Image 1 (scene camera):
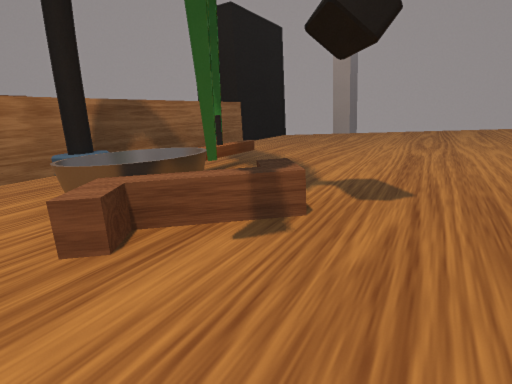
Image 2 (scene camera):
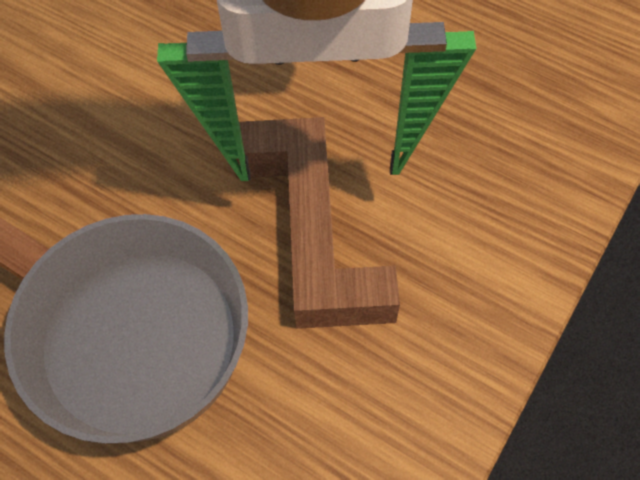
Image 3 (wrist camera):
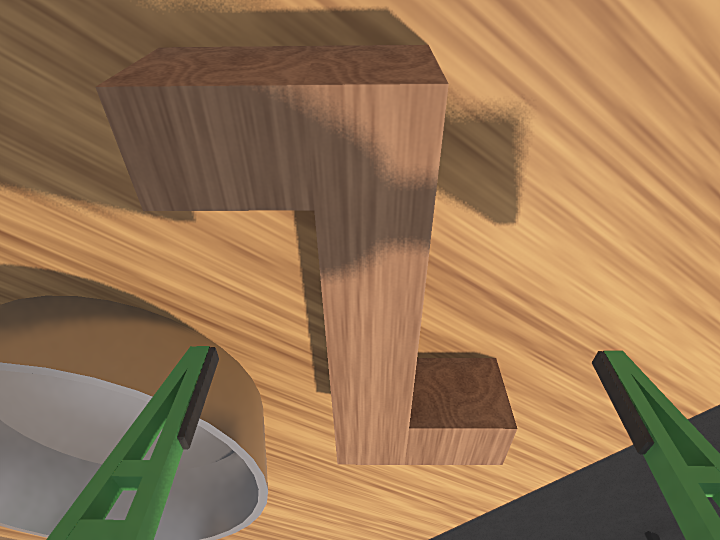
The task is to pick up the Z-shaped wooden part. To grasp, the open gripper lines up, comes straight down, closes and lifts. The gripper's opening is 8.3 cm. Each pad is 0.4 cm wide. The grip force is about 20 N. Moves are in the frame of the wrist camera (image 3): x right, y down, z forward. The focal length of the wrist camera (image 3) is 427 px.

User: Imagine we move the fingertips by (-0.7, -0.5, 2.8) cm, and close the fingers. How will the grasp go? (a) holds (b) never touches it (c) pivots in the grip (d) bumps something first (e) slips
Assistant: a

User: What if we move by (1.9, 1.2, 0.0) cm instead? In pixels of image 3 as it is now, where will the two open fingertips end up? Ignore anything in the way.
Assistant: (305, 406) and (681, 410)
